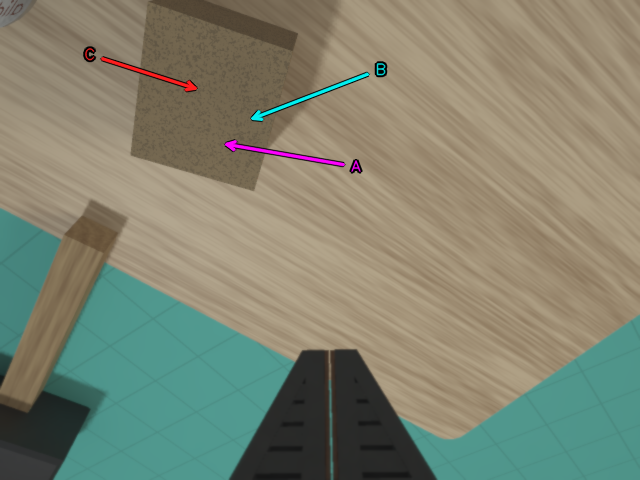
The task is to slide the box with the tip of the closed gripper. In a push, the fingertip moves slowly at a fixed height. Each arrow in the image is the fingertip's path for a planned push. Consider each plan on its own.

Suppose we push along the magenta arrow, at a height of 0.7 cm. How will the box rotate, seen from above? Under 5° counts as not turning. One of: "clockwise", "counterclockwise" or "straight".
clockwise

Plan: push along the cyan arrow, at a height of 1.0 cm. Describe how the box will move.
It slides, and turns clockwise by about 30° (seen from above).
